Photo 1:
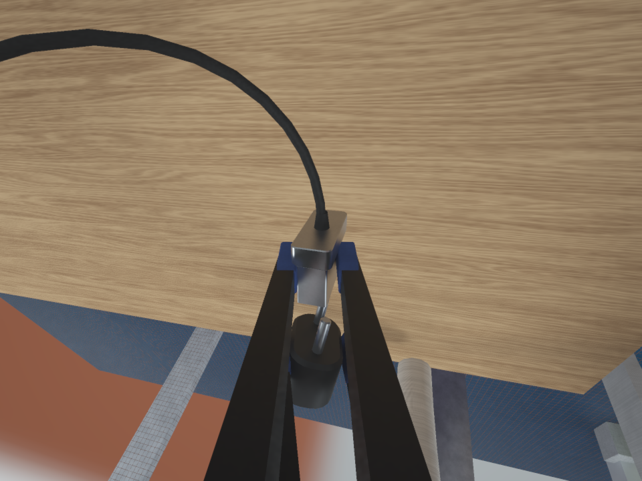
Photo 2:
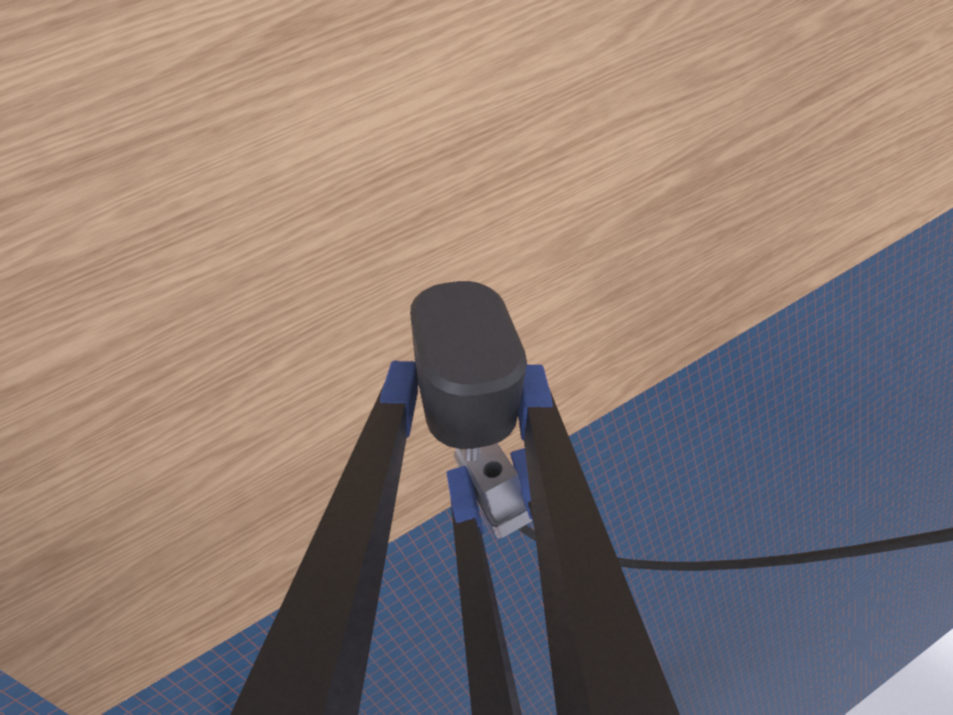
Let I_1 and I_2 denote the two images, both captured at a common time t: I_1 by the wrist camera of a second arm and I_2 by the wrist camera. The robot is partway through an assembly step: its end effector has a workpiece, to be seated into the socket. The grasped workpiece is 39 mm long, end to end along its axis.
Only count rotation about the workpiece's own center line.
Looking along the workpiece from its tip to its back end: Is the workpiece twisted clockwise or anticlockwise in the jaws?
clockwise
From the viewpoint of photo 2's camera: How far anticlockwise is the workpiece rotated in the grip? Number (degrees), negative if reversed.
14
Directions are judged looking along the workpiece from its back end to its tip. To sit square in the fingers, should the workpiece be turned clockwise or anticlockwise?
clockwise
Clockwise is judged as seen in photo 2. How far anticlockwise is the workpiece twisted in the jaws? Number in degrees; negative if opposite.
14
